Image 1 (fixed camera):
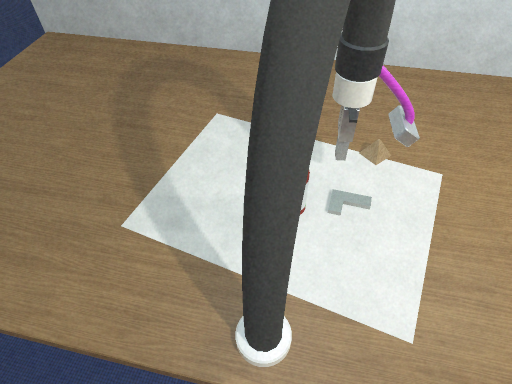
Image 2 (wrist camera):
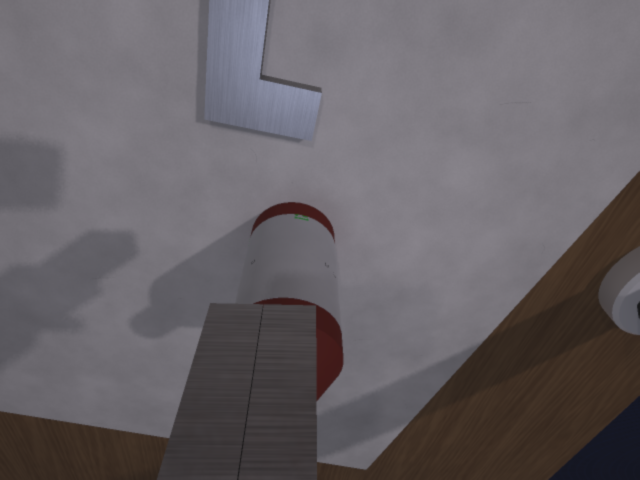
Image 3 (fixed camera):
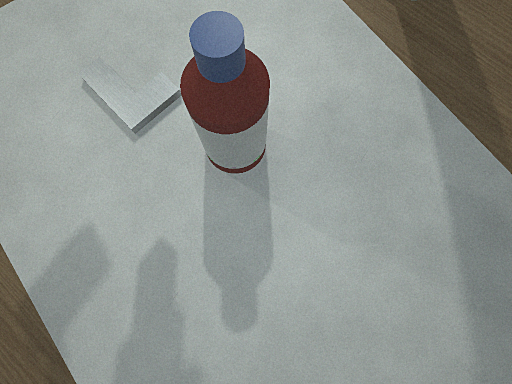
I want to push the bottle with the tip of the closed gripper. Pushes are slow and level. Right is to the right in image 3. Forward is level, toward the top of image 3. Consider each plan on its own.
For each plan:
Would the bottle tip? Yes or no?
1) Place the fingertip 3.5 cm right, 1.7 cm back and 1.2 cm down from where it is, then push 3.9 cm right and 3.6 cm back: Yes
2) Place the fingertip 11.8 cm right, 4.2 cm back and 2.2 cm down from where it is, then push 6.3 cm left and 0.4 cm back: Yes
